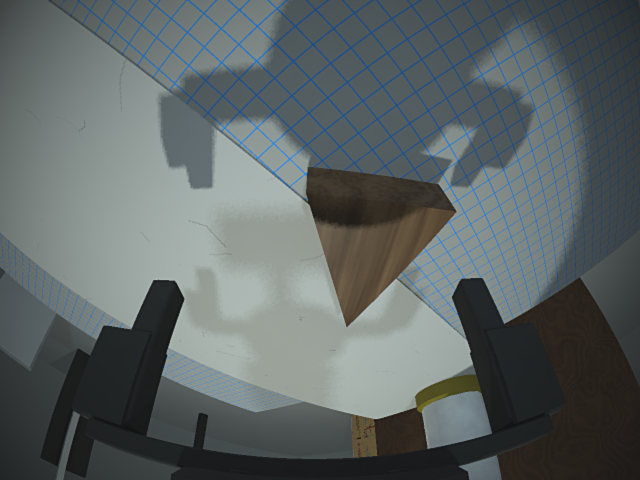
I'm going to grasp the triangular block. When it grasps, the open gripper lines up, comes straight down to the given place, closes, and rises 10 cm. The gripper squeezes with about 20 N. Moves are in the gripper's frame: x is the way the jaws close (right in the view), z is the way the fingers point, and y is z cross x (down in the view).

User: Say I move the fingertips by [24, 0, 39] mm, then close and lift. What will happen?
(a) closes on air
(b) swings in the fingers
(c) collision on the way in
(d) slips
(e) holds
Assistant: e

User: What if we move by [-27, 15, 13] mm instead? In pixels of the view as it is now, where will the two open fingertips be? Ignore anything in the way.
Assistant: [153, 284] and [379, 287]

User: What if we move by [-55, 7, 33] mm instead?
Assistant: [121, 244] and [314, 244]

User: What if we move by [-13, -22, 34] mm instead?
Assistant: [168, 195] and [412, 191]

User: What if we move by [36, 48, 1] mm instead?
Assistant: [282, 348] and [480, 336]

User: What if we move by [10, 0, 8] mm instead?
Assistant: [210, 273] and [468, 270]

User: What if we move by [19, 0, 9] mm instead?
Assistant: [231, 272] and [484, 268]

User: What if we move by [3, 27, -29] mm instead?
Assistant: [193, 382] and [456, 378]
